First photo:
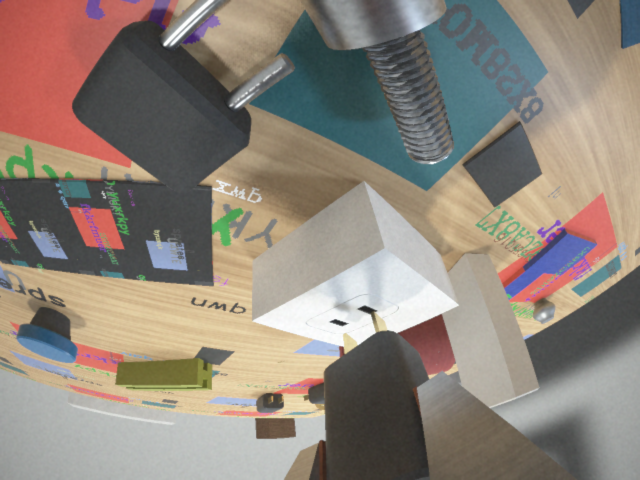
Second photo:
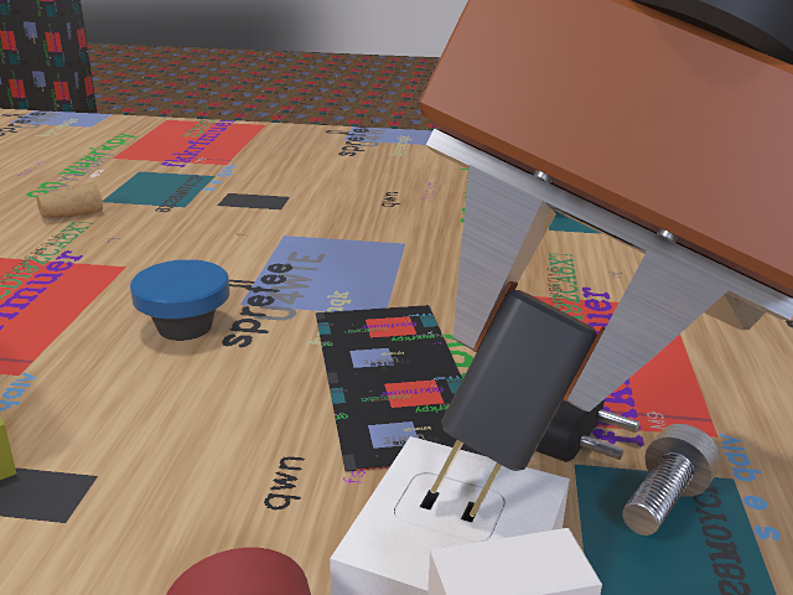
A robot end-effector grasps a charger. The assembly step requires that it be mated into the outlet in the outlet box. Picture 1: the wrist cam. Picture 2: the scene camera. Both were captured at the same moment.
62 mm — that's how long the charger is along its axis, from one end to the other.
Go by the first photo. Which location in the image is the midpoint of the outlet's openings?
(352, 316)
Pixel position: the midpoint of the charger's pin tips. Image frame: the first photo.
(363, 327)
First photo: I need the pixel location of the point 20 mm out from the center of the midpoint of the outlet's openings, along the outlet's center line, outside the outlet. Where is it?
(362, 371)
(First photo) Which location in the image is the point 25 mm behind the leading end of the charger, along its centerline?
(374, 379)
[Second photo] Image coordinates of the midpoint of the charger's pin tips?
(453, 502)
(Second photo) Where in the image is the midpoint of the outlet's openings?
(450, 505)
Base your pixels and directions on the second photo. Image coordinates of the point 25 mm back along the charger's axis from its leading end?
(493, 426)
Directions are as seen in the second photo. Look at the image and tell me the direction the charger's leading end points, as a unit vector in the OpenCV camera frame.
[-0.44, 0.89, 0.13]
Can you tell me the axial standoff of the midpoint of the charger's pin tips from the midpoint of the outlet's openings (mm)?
4
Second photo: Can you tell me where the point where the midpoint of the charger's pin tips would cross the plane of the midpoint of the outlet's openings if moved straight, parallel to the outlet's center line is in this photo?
(452, 513)
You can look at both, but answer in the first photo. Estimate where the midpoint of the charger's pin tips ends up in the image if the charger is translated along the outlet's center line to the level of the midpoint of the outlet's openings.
(361, 316)
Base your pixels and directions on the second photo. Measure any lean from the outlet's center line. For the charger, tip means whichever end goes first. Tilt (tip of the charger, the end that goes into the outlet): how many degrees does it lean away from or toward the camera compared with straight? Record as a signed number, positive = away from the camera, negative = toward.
-21°
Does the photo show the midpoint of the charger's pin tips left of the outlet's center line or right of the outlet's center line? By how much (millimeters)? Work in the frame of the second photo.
1 mm right
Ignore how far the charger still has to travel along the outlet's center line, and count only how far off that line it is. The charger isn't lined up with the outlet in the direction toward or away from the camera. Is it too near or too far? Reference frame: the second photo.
Too near
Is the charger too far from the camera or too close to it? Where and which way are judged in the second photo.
Too close to the camera, by 3 mm.
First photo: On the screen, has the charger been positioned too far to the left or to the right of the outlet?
It has been positioned too far to the right.
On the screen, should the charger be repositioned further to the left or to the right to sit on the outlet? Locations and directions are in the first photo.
It should be repositioned further to the left.
